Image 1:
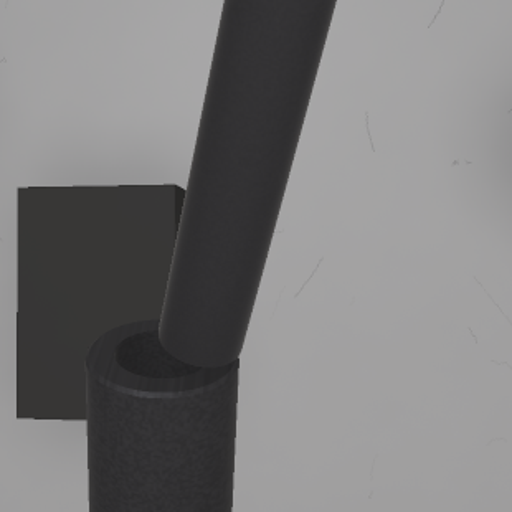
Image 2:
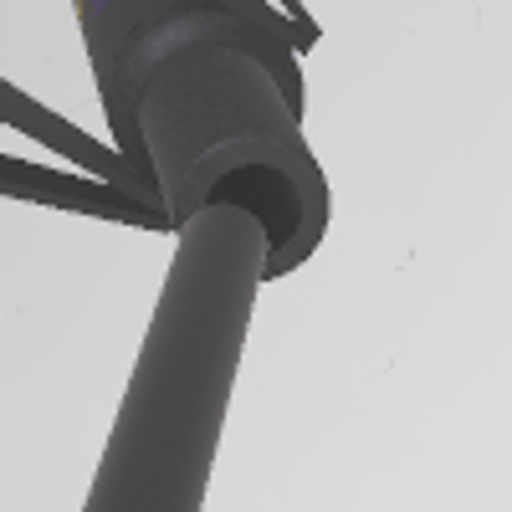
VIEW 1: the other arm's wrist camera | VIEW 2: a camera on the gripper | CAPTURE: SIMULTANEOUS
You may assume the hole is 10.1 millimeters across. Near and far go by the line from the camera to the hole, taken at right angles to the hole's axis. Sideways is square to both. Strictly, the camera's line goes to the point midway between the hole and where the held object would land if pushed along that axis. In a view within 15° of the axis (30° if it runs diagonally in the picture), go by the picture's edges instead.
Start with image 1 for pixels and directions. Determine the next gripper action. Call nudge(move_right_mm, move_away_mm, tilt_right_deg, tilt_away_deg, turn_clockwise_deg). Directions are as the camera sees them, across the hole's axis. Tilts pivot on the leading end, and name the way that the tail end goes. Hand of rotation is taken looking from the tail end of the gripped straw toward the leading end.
nudge(-3.9, 1.1, -9, 12, 0)
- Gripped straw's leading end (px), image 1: (200, 338)
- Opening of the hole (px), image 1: (162, 353)
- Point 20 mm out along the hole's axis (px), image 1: (164, 169)
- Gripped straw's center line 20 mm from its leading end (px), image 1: (240, 167)
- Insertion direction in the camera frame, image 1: [-0.01, 0.94, 0.34]
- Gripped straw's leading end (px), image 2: (224, 244)
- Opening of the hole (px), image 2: (252, 211)
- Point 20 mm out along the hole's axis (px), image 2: (285, 288)
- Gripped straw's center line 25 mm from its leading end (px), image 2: (192, 347)
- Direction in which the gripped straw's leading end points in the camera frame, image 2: [0.17, -0.29, 0.94]
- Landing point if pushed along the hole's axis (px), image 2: (220, 235)
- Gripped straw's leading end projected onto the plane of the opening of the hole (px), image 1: (199, 359)
